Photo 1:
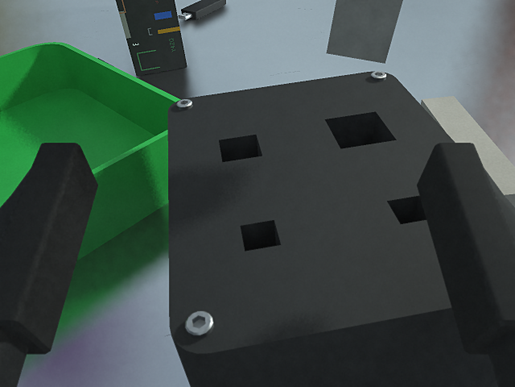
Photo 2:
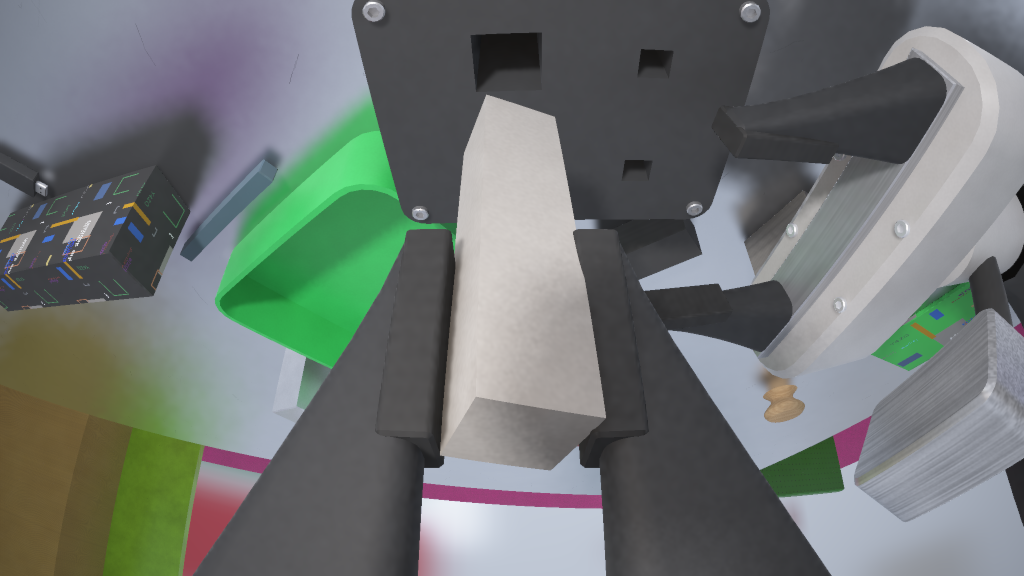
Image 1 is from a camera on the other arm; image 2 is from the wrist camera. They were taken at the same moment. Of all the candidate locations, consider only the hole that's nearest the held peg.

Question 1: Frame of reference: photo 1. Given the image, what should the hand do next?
Tilt the held peg's back end 9° to the left, pivoting on its tip. Turn it 23° anticlockwise, as seen from its back end. Move the held peg 2.2 mm to the right and 1.0 mm away from the viewer. Then slide it straight in.
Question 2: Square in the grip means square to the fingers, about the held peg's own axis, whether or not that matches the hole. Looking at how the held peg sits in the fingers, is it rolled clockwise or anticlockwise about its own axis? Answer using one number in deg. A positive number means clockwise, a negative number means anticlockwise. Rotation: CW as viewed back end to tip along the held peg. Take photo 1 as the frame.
21
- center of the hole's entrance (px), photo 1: (359, 129)
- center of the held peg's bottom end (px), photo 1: (357, 47)
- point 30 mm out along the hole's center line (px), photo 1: (368, 20)
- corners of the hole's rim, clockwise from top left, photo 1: (324, 119), (375, 111), (396, 140), (340, 148)
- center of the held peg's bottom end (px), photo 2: (508, 135)
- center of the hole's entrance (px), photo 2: (507, 63)
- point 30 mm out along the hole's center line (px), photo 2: (506, 145)
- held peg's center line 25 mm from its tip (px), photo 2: (511, 214)
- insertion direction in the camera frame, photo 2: [0.00, -0.82, 0.57]
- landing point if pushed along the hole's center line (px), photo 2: (508, 71)
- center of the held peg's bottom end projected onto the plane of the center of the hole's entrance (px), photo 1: (351, 130)
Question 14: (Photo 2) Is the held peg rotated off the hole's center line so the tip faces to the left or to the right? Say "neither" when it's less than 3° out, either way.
neither
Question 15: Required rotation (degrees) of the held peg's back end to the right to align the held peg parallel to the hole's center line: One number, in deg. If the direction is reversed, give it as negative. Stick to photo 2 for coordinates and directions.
-1
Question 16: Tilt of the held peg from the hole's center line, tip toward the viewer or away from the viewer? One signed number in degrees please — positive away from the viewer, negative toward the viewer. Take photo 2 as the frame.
9
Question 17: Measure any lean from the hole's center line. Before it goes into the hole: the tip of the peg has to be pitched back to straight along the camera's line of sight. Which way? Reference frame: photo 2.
Toward the lens
